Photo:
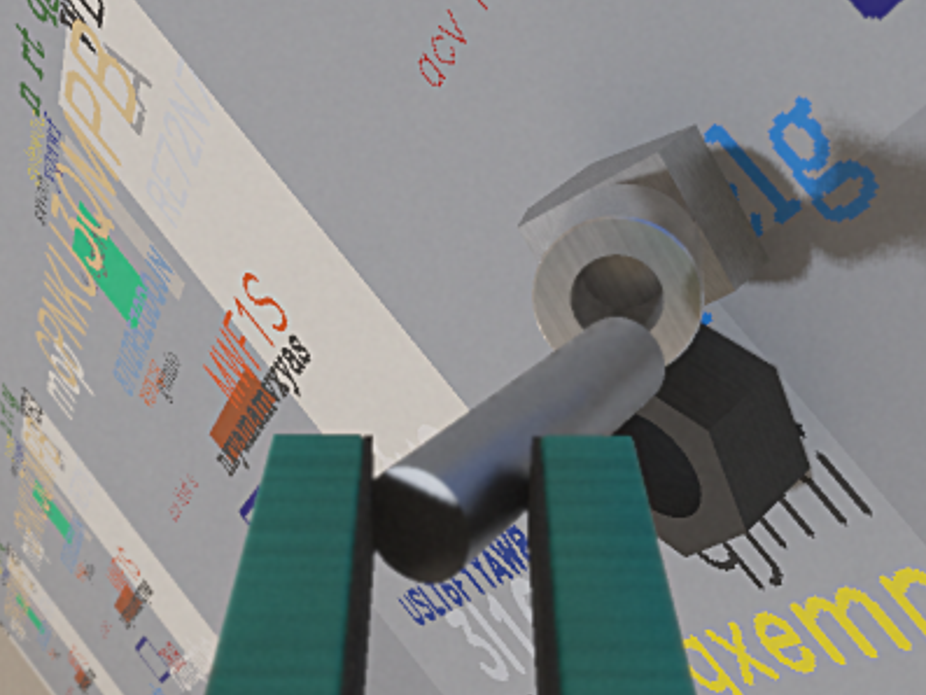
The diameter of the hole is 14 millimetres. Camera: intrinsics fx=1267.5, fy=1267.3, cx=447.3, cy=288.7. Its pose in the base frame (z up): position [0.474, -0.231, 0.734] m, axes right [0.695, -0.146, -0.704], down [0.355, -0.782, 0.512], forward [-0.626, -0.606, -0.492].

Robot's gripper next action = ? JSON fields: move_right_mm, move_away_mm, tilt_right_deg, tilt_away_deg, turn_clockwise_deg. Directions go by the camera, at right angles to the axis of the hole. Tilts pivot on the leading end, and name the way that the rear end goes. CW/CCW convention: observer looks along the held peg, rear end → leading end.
{"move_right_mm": -2.1, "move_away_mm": -2.2, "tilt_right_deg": 19, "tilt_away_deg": -3, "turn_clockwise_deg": 0}

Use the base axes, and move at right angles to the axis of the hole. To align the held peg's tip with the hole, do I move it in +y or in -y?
+y

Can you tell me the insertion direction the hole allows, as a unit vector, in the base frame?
[-0.56, -0.37, -0.74]

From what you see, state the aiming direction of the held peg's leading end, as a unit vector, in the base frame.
[-0.26, -0.37, -0.89]

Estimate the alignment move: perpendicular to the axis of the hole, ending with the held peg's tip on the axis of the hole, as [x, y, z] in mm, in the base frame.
[-1.9, 2.4, 0.2]

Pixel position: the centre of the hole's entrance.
(616, 299)

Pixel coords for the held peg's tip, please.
(620, 361)

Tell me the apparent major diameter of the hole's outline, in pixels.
94 px

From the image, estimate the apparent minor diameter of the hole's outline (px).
88 px

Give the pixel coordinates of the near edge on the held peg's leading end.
(627, 319)

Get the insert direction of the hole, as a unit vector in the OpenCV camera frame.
[0.19, -0.29, 0.94]

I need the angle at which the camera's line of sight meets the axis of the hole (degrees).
17°

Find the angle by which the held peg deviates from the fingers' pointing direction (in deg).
34°

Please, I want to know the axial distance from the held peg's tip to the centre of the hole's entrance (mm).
20.4 mm

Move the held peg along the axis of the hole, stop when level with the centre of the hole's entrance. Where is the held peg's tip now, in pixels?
(628, 315)

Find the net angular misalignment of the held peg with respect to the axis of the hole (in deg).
19°
